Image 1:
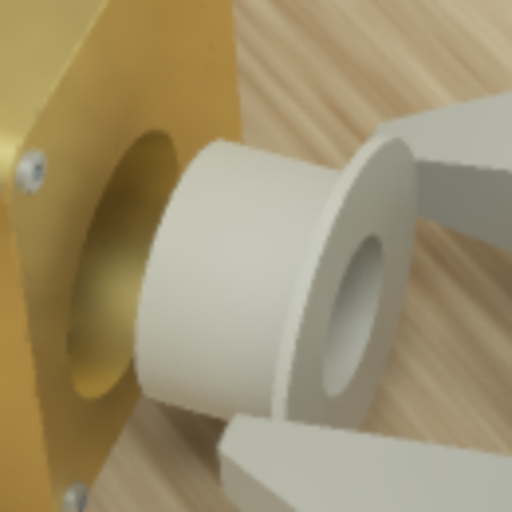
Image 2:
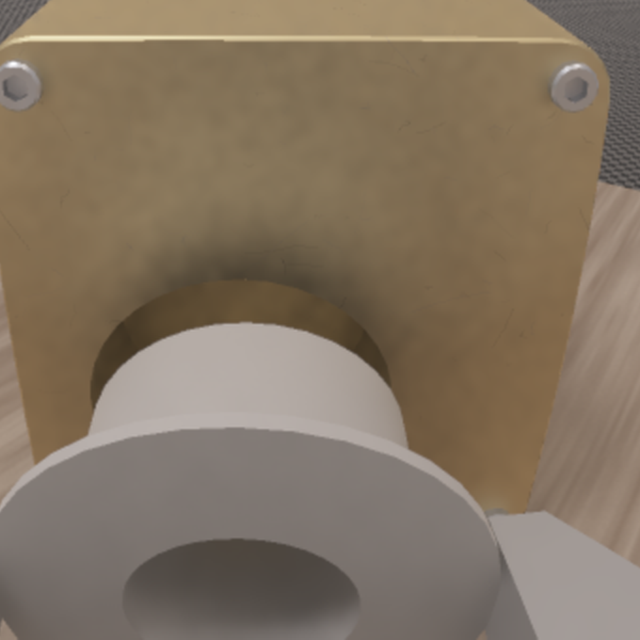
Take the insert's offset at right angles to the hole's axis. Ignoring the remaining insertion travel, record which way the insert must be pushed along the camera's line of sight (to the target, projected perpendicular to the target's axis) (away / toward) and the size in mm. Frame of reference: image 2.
Away, 1.2 mm

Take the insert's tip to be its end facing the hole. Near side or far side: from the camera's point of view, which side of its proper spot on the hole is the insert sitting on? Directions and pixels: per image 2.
Near side

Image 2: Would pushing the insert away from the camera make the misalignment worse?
No

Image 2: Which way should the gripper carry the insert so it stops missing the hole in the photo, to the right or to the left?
It should carry it to the left.

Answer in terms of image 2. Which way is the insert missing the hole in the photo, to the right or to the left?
It's missing it to the right.
